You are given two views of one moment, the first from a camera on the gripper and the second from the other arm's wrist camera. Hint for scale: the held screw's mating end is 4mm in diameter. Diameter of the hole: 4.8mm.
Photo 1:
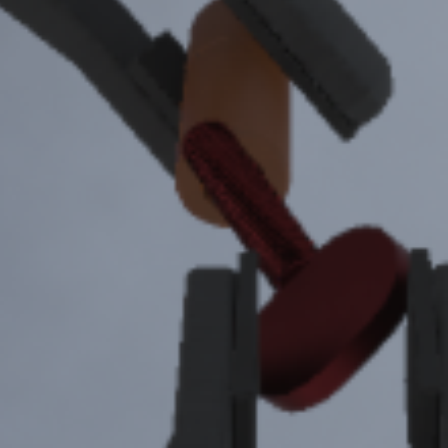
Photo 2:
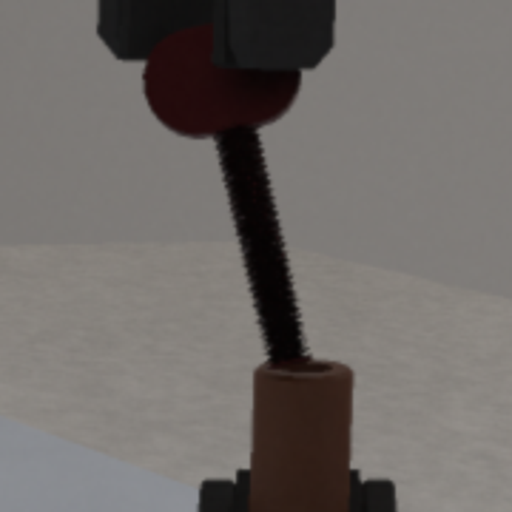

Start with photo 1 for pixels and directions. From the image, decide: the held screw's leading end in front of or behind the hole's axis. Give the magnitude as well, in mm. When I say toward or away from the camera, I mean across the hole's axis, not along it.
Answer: in front, 3.8 mm
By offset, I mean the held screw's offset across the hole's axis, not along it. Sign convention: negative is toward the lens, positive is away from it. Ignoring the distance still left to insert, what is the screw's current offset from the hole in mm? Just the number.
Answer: -3.8
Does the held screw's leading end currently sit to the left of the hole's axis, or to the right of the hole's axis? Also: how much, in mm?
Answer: left, 2.1 mm
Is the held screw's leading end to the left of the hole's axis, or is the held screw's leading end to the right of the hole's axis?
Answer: left
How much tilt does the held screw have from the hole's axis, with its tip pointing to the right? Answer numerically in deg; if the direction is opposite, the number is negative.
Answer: -20.6
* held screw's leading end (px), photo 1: [206, 142]
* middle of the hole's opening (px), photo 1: [232, 181]
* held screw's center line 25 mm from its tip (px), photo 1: [332, 322]
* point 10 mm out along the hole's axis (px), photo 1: [228, 254]
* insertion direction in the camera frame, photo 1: [-0.16, -0.39, 0.91]
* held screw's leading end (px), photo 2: [290, 365]
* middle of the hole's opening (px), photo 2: [304, 367]
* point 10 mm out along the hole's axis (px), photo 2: [308, 250]
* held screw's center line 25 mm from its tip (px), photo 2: [222, 73]
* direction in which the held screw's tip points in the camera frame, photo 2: [0.25, 0.96, -0.10]
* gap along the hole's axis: 1.0 mm
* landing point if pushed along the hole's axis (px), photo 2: [289, 377]
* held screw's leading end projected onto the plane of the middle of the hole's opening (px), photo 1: [207, 135]
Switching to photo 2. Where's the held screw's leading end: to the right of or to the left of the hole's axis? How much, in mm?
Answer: left, 1.2 mm
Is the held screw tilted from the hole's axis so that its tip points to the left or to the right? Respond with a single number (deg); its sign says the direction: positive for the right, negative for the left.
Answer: 15.1
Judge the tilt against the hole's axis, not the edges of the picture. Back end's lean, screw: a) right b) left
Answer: b
